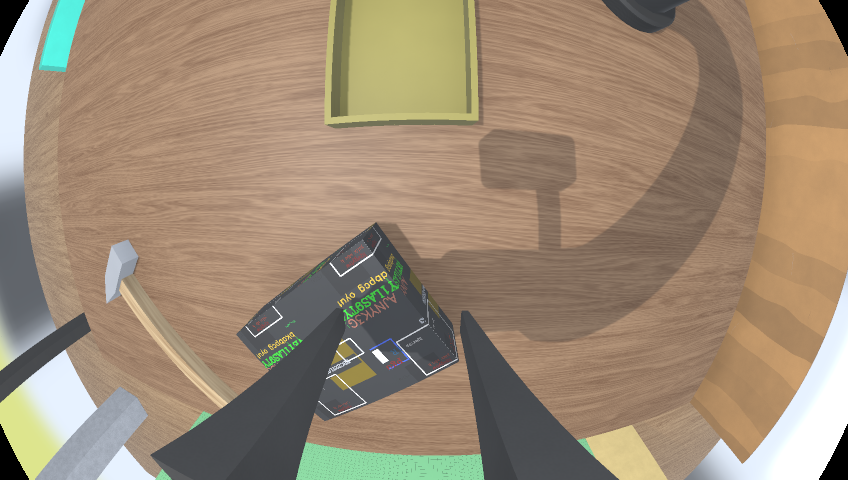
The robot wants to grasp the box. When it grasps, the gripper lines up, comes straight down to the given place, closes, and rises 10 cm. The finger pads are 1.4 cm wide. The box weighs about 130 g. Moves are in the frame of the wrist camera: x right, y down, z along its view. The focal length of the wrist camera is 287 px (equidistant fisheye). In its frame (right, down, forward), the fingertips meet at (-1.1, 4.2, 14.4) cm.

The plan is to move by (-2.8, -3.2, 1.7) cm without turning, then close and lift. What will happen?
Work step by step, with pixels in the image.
Open fingertips: (306, 256) and (408, 258)
Their height above the table: 3.4 cm
Way in: clear.
The fingers overlap it by 1.2 cm from their tips.
They meet a corner or a slope.
That's too steep for friction to hold.
Answer: It slips out as the fingers close.

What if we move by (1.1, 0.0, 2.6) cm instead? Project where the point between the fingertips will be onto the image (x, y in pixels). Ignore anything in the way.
(423, 308)

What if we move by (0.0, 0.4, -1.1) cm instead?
(400, 334)

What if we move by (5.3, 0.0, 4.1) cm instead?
(486, 302)

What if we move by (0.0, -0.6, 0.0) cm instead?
(401, 309)
